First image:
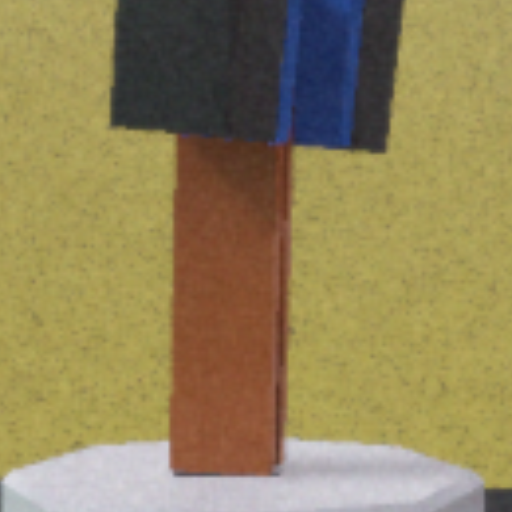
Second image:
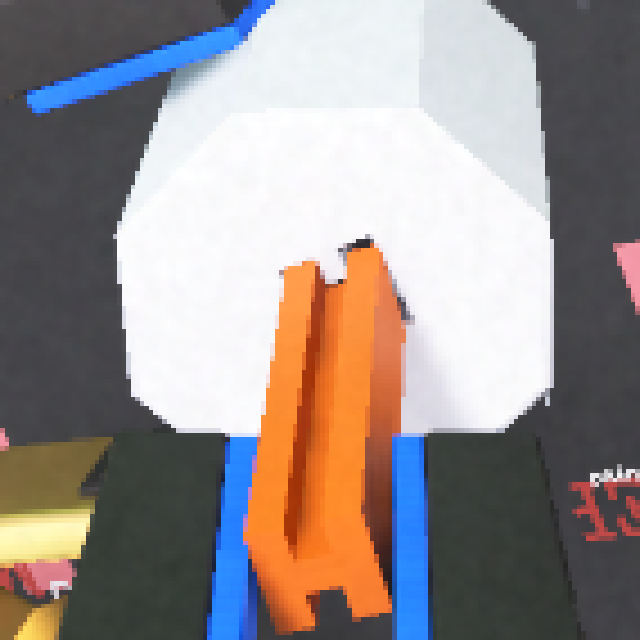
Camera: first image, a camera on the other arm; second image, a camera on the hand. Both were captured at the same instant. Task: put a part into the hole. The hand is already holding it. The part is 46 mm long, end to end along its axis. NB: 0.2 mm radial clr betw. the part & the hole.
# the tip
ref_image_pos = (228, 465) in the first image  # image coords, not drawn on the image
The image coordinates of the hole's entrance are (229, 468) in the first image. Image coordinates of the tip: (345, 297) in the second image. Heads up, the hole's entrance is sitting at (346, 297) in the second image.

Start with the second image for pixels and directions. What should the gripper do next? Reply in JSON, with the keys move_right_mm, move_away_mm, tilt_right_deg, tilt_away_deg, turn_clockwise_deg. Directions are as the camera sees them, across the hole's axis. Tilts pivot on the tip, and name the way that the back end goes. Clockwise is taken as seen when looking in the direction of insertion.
{"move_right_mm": 0.0, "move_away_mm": 0.1, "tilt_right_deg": 0, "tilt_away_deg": -1, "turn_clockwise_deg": -10}
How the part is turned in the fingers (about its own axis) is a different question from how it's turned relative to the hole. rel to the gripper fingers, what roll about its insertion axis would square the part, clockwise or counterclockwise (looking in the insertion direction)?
clockwise
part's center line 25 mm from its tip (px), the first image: (234, 196)
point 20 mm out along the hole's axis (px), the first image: (228, 253)
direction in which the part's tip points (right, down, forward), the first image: [-0.03, 0.99, 0.13]
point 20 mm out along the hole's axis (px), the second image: (334, 397)
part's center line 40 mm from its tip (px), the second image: (323, 531)
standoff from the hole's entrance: 0 mm
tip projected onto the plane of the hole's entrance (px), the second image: (345, 296)
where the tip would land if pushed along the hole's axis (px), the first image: (228, 468)
